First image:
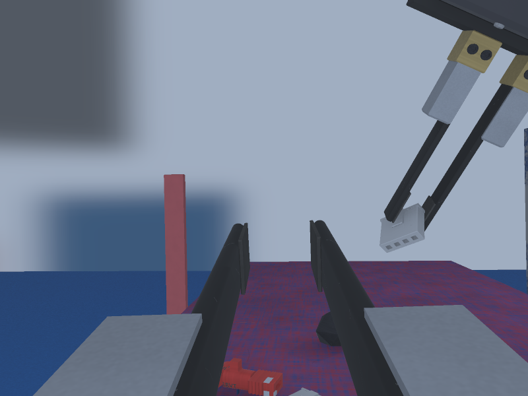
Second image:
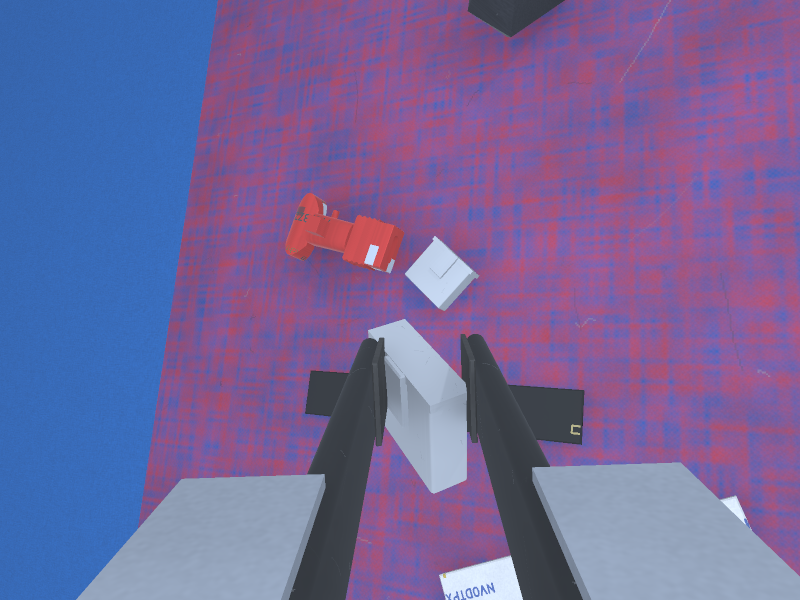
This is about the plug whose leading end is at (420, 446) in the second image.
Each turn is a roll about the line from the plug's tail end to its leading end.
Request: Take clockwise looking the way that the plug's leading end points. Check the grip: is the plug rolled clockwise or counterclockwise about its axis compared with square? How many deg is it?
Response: 26 degrees counterclockwise
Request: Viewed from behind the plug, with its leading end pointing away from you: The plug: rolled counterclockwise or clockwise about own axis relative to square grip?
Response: counterclockwise
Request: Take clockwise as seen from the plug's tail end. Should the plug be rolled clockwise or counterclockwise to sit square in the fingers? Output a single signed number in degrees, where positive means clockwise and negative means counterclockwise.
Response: 26
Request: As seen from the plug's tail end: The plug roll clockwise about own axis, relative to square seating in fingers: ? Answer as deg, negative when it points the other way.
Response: -26
